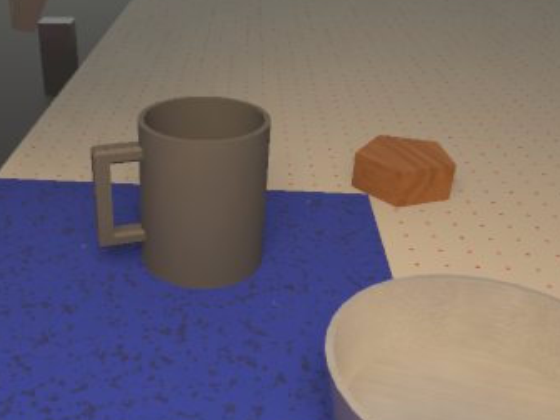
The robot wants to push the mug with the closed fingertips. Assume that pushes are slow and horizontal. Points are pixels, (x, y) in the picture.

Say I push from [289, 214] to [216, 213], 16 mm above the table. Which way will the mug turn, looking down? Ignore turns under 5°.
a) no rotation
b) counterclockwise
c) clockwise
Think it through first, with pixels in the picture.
In the picture, it goes mostly left.
The center of mass is at [193, 200]. Projected to the push's height, it's at [192, 235].
The push's line passes above the center of mass.
Pushing left, above the center of mass, turns it counterclockwise.
Answer: b
